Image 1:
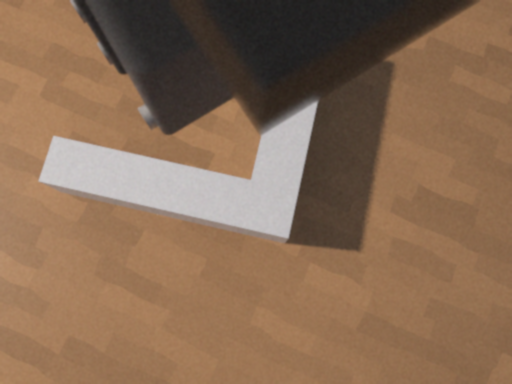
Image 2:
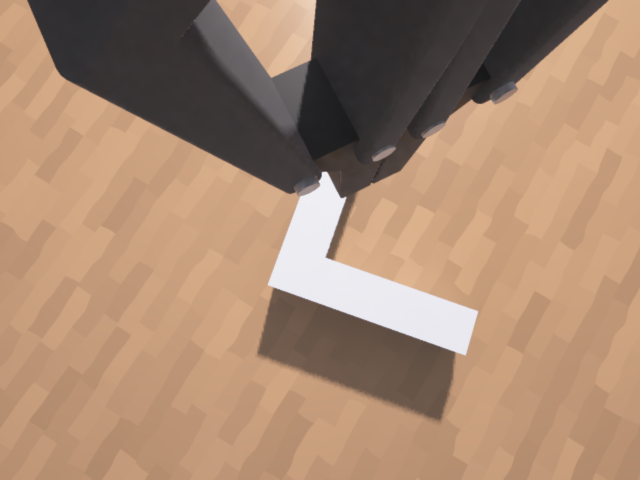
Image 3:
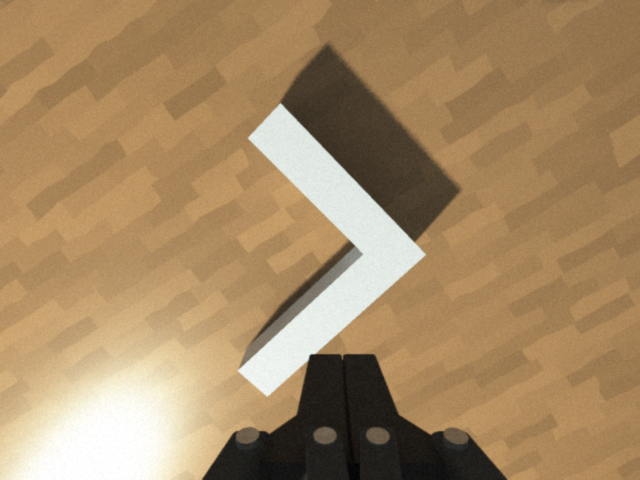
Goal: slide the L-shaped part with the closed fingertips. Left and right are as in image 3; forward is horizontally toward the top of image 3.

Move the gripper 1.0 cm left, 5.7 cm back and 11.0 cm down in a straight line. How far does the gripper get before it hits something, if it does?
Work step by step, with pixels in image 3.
Path of the gripper's tip: (342, 380) to (316, 358)
Height above the table: 11.5 cm to 0.5 cm
After 10.3 cm, a finger hits the L-shaped part at (318, 348).
Answer: About 10.3 cm
